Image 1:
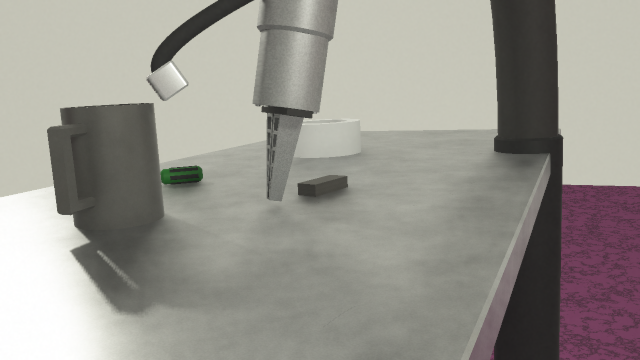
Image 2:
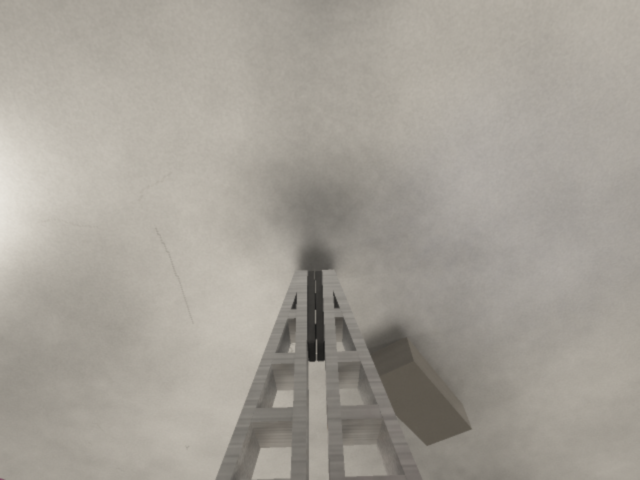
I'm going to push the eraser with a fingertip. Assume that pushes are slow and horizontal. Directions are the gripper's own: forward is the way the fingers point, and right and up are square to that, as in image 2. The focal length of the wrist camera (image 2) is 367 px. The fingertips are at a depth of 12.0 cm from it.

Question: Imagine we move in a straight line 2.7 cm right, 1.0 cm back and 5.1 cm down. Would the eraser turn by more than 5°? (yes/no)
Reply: yes

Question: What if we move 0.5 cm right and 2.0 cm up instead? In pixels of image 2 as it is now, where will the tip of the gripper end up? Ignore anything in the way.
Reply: [331, 236]

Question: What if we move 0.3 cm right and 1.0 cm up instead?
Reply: [323, 259]

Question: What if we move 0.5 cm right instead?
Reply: [330, 280]

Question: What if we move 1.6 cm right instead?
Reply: [363, 280]
